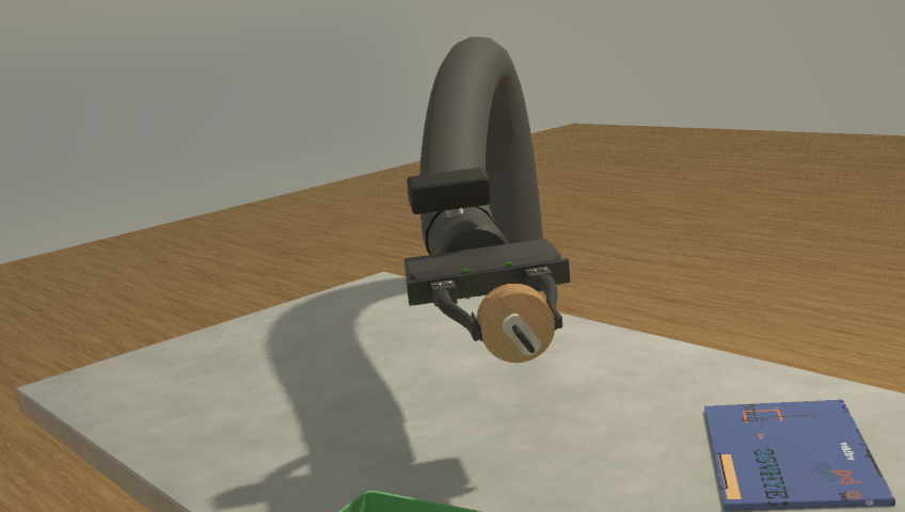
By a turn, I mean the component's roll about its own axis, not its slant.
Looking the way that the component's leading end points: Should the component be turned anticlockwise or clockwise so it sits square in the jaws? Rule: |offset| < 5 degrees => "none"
anticlockwise
